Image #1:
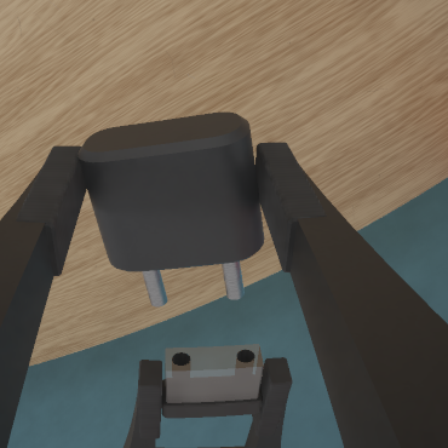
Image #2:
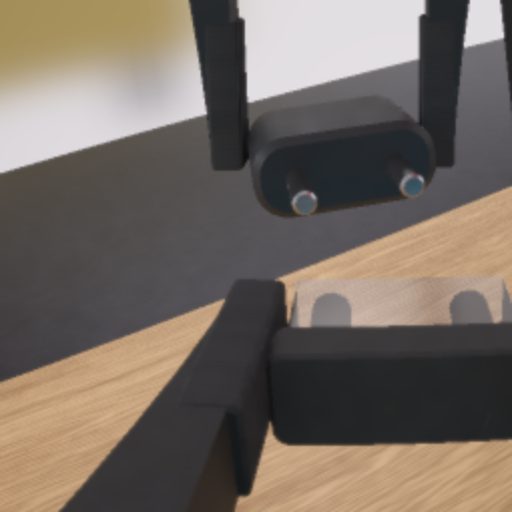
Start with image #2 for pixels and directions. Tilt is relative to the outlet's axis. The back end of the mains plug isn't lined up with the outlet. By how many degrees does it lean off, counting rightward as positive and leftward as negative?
-10°
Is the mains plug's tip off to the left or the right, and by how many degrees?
The right, 10°
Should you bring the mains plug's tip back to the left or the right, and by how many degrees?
The left, 10°
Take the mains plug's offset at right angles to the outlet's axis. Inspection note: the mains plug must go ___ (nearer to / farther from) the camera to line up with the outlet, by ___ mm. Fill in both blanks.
Farther from, 6.9 mm
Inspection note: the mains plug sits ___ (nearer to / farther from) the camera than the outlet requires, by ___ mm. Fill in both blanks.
Nearer to, 6.9 mm
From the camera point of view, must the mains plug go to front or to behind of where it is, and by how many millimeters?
To behind, 6.9 mm
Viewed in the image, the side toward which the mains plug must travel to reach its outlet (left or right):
Right
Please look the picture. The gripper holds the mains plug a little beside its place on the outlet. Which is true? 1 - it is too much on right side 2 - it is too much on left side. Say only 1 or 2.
2
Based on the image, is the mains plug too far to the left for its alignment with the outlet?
Yes
